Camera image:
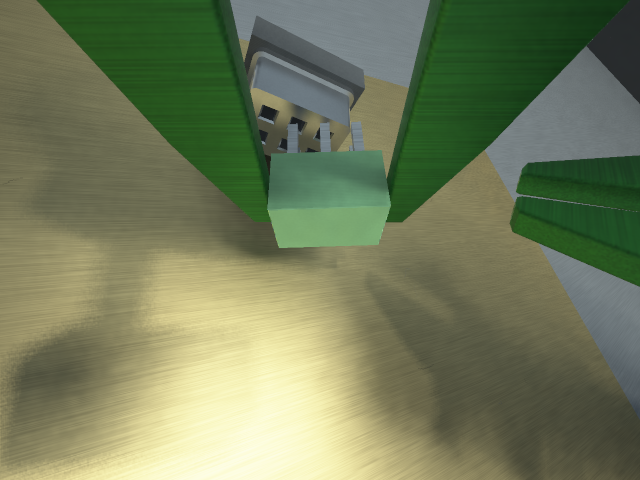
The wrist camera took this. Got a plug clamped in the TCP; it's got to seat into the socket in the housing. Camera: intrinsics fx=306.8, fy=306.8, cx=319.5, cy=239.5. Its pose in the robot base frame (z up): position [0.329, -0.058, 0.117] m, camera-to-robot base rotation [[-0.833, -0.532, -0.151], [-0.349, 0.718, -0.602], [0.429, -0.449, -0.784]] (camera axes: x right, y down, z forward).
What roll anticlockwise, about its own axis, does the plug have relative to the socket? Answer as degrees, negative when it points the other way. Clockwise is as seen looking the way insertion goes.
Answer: 26
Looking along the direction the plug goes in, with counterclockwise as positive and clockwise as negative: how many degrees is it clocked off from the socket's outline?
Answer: 26°
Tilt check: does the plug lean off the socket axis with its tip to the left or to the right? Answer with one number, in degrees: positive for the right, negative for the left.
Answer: -3
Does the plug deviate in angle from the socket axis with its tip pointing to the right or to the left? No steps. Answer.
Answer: left
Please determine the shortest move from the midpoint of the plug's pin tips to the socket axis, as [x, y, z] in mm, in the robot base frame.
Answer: [10.1, 3.9, -9.7]
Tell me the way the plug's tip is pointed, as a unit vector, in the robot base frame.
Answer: [0.41, -0.91, 0.00]
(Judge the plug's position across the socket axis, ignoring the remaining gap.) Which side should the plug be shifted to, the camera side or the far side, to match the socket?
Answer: The far side, 5.3 mm.
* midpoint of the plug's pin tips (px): (324, 138)
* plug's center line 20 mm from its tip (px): (326, 177)
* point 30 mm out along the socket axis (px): (286, 191)
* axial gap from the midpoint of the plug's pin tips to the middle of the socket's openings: 5.8 mm
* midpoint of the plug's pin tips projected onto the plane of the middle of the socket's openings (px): (324, 128)
